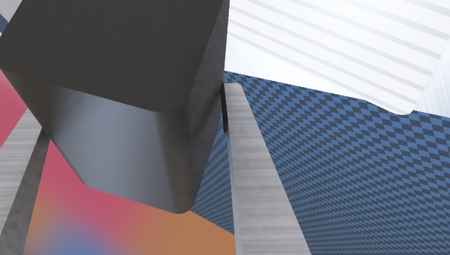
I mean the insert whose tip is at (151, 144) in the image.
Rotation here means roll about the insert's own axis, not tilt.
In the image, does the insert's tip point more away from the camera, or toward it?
Away
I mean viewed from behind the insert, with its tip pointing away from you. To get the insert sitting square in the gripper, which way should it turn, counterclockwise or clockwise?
Counterclockwise
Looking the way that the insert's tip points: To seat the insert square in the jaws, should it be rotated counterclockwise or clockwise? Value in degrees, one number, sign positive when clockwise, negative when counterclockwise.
-18
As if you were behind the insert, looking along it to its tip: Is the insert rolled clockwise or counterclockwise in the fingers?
Clockwise
